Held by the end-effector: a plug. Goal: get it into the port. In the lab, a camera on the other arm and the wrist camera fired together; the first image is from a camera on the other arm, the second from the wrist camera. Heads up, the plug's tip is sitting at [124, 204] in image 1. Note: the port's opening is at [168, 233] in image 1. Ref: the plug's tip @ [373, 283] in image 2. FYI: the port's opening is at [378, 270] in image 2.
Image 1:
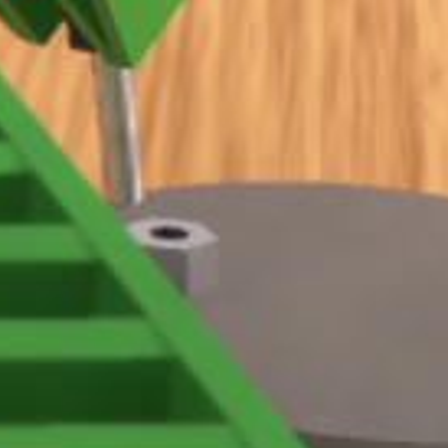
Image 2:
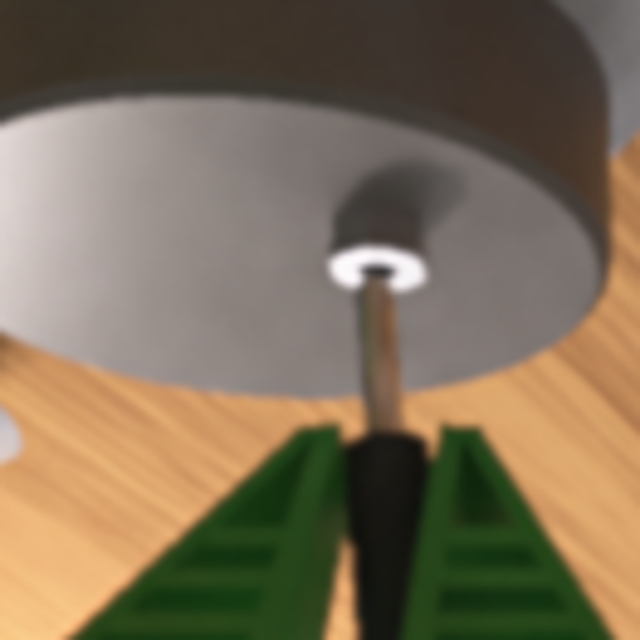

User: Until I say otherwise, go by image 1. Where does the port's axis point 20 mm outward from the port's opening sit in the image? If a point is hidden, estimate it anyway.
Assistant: [169, 60]

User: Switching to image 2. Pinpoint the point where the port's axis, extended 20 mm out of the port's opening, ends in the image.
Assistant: [369, 446]

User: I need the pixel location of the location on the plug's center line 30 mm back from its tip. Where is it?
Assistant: [395, 563]

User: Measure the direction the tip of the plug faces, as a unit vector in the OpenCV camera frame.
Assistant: [-0.13, -0.92, 0.38]

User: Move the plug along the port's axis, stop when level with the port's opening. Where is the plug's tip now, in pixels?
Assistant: [375, 240]

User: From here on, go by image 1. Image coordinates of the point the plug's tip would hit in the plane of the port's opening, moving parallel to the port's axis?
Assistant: [124, 246]

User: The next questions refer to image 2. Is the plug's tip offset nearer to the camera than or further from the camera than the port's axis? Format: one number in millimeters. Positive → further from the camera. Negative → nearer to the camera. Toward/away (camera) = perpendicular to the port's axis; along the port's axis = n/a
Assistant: -6.9

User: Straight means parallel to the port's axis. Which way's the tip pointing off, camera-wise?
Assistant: Away from the camera.

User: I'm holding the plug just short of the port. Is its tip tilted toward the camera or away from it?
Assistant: Away from the camera.

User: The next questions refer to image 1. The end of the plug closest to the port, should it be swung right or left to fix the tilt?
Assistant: It should be swung left.
